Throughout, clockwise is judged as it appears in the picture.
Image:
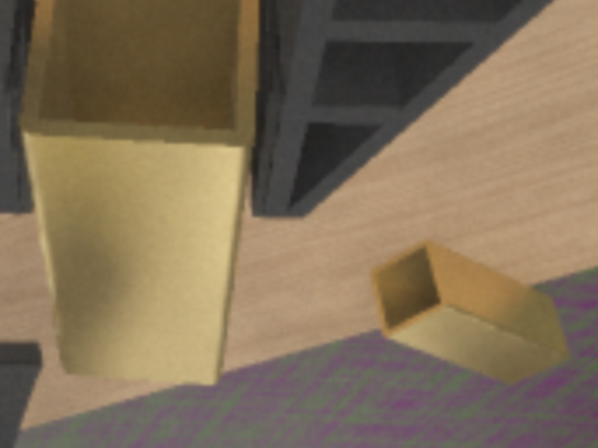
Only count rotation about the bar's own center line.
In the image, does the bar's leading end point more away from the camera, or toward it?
Away

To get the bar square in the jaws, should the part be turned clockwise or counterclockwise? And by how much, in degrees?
Counterclockwise, 3 degrees
